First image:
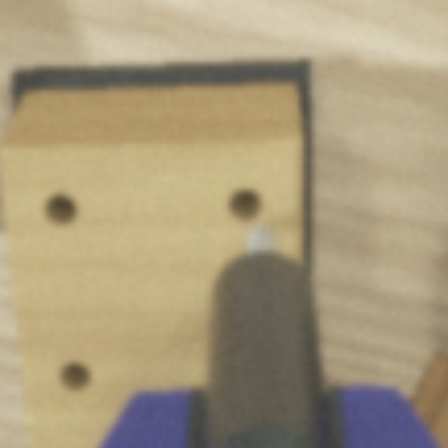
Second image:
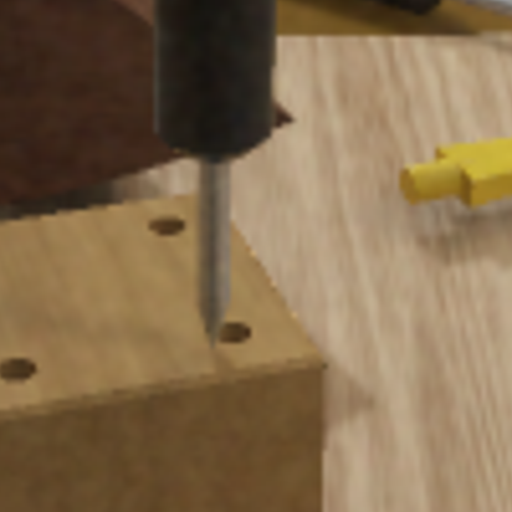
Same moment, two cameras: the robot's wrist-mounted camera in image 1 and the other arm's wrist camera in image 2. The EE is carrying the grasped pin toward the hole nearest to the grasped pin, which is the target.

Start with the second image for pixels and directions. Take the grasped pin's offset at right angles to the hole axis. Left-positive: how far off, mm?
2.0 mm

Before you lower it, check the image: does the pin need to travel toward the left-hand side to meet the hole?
No

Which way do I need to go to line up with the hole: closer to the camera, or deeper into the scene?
Deeper into the scene.

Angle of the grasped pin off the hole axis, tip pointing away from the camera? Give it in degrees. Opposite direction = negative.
0
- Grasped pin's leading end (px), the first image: x=261, y=225
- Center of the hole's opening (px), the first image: x=245, y=204
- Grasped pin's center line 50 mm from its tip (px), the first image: x=264, y=382
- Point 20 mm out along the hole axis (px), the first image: x=245, y=257
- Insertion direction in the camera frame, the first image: [0.02, -0.46, 0.89]
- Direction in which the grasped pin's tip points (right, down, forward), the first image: [0.02, -0.46, 0.89]
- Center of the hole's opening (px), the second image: x=231, y=332
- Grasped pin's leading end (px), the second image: x=212, y=345
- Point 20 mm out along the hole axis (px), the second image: x=232, y=173
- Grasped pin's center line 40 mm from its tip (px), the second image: x=214, y=11
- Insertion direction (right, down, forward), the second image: [0.01, 0.90, 0.43]
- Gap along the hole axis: 0.2 mm
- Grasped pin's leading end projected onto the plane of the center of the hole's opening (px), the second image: x=212, y=346
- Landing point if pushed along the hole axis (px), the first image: x=261, y=224

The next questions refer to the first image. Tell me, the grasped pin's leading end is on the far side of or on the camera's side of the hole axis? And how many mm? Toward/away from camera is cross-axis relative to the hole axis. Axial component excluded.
Far side, 2.8 mm
